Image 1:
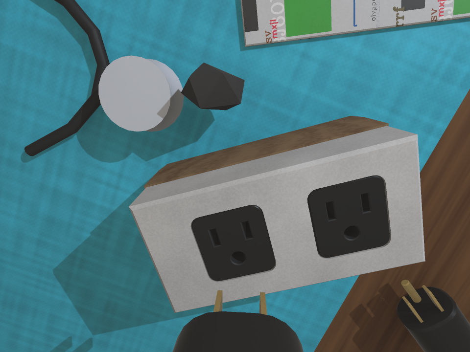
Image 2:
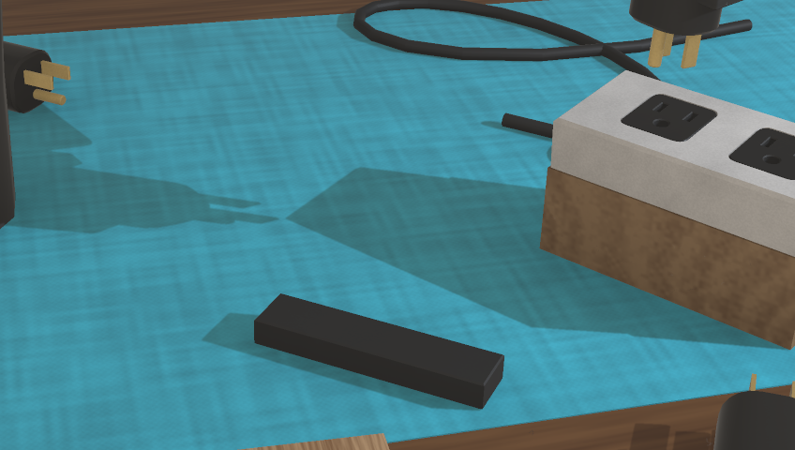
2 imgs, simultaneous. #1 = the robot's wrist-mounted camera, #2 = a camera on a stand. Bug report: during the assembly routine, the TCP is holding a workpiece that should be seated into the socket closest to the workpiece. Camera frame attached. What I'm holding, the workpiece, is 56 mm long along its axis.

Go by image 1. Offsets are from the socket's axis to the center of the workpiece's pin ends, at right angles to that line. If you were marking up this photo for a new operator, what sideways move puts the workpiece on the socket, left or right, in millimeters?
Left, 2.4 mm
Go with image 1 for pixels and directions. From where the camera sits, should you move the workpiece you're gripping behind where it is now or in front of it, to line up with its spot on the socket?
In front
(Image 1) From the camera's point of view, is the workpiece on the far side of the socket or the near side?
The far side
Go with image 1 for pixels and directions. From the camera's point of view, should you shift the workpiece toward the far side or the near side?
The near side
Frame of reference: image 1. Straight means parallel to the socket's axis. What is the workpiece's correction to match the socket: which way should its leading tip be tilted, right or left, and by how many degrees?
Left, 2 degrees
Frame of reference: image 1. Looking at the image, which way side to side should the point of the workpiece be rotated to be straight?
Left
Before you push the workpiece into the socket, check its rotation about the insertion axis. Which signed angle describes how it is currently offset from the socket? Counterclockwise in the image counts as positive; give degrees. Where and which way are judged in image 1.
-16°
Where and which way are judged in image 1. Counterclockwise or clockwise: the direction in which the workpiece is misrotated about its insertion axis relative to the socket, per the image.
clockwise
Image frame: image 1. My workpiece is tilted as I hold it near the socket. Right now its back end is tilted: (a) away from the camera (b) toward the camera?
b
